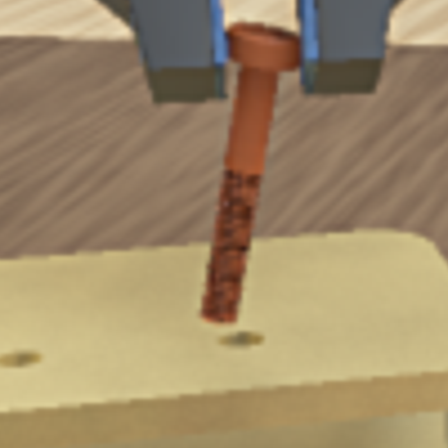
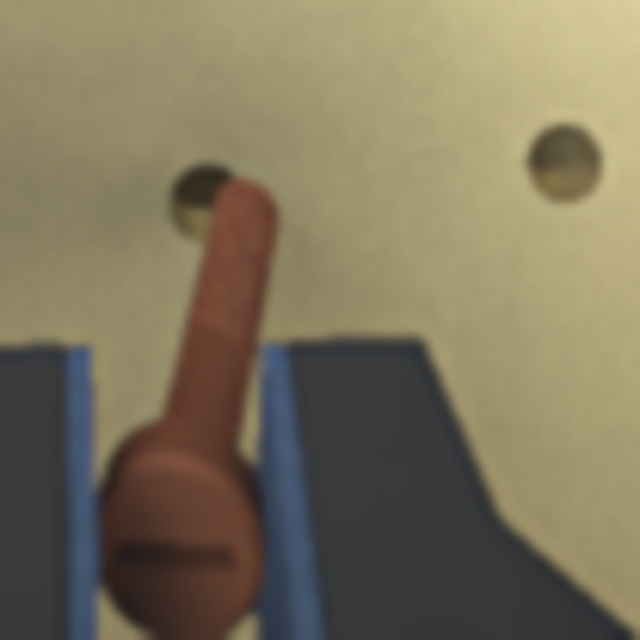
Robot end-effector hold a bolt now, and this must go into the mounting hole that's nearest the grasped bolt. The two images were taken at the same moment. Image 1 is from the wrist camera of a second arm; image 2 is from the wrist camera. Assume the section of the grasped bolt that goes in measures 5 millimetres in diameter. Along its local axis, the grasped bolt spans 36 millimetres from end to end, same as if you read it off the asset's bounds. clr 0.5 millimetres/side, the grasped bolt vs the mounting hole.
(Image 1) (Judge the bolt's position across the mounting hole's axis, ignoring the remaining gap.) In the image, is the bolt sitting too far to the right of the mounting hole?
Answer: No
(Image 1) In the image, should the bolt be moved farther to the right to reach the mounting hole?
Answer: Yes
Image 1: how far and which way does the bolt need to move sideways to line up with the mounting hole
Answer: 2.7 mm right
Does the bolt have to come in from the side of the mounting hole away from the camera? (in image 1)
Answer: No
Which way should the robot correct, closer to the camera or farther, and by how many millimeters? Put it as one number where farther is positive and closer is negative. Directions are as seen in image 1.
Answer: +0.9 mm
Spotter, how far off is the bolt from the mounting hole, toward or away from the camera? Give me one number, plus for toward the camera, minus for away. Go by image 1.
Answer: +0.9 mm
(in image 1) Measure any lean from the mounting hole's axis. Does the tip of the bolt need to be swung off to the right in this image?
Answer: Yes.
